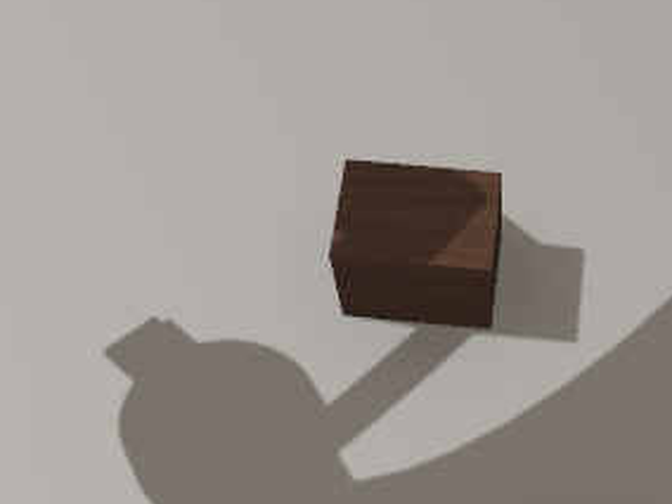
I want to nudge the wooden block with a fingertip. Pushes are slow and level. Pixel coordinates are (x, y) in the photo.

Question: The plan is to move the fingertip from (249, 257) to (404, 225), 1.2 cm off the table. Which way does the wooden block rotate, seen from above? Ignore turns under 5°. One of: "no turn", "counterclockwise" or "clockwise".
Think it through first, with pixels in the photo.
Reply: In the photo, it goes mostly right.
The center of mass is at (420, 246). Projected to the push's height, it's at (421, 263).
The push's line passes above the center of mass.
Pushing right, above the center of mass, turns it clockwise.
Answer: clockwise
